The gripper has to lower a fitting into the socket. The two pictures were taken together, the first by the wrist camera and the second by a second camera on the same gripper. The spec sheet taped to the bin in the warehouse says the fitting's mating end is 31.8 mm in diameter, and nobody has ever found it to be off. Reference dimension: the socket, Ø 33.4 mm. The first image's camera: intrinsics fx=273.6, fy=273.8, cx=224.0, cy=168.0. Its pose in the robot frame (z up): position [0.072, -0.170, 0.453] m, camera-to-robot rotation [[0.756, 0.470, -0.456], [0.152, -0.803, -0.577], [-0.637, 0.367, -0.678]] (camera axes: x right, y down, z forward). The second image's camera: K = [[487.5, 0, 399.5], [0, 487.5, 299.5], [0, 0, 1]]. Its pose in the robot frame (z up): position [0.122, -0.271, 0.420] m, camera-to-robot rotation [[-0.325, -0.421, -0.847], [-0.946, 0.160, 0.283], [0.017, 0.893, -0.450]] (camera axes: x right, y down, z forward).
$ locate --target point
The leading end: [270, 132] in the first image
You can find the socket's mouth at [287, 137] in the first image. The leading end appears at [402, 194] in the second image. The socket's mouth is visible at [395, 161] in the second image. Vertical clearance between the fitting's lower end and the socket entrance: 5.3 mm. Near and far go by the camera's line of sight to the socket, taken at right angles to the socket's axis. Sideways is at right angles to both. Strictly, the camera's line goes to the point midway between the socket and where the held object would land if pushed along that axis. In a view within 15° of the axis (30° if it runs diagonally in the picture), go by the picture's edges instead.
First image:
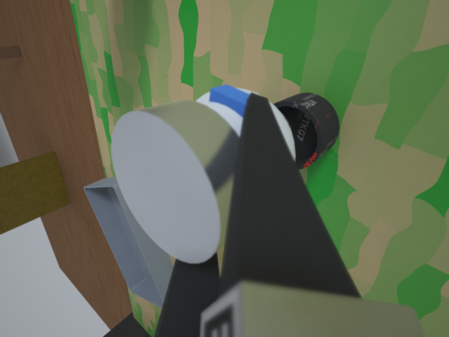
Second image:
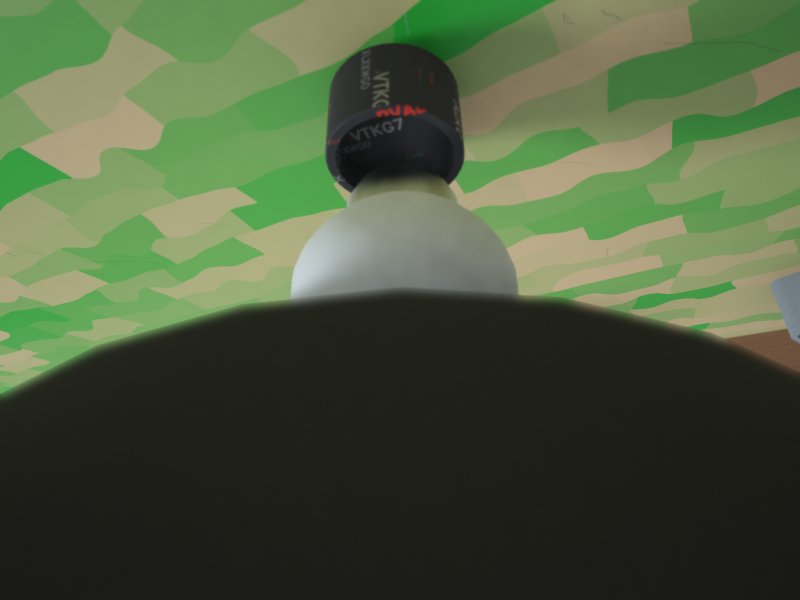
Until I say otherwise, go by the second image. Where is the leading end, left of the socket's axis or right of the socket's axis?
Right
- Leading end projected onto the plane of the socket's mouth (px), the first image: [275, 129]

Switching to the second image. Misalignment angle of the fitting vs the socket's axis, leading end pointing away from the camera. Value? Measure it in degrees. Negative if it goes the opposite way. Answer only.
0

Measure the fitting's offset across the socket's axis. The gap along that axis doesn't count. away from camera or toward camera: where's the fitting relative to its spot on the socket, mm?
away from camera, 7.8 mm

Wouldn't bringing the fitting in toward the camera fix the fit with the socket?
Yes
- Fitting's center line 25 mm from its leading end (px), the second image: [403, 268]
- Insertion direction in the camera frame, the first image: [0.64, -0.37, 0.68]
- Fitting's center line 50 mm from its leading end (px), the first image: [208, 165]
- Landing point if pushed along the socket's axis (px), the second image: [401, 180]
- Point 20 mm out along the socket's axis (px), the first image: [268, 148]
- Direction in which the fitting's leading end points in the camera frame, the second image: [-0.02, -0.89, 0.45]
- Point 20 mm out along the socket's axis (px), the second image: [396, 219]
